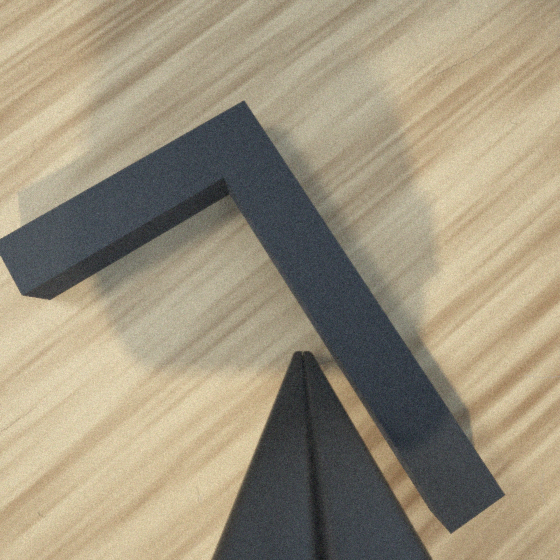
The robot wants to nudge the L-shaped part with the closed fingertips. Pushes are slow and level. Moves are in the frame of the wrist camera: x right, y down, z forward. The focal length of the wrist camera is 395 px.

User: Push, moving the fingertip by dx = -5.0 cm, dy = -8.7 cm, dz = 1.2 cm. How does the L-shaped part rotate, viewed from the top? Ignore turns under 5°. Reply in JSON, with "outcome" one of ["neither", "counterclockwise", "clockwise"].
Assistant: {"outcome": "neither"}
